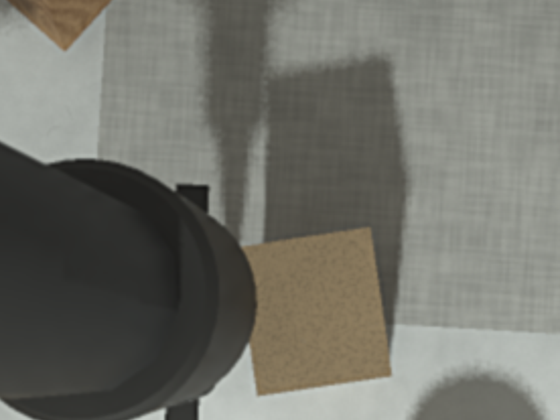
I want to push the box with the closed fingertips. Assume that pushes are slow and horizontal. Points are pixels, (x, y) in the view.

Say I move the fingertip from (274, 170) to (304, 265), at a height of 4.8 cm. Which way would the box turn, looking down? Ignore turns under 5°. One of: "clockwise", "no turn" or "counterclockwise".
no turn
